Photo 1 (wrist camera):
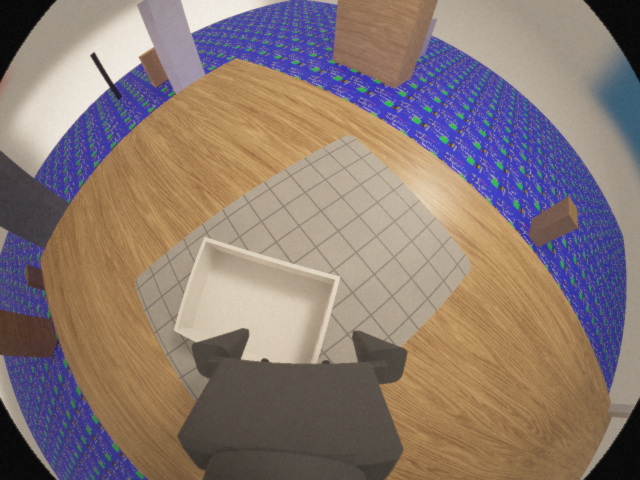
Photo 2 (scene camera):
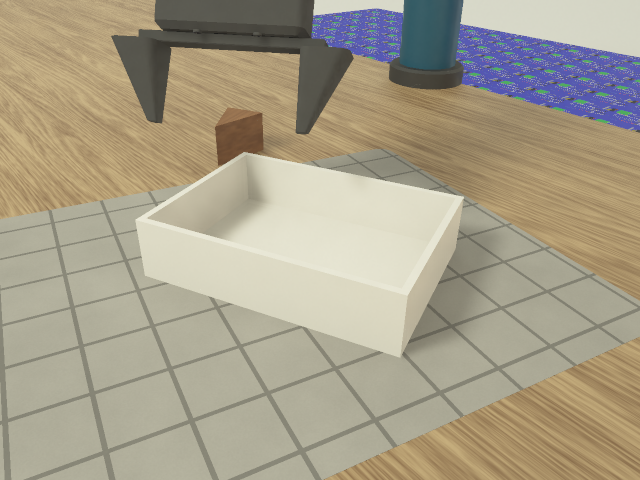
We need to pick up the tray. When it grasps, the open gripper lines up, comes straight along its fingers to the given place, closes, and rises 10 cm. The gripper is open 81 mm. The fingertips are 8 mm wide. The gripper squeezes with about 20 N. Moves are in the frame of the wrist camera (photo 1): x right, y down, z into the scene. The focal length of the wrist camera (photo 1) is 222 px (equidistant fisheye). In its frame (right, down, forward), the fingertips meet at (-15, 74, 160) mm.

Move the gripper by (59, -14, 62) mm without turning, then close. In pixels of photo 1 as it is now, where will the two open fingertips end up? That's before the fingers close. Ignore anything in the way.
(322, 298) and (397, 295)

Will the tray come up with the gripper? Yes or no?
Yes

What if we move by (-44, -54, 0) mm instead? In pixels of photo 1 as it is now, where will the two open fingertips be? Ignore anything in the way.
(196, 263) and (294, 266)

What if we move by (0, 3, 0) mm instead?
(249, 336) and (352, 338)
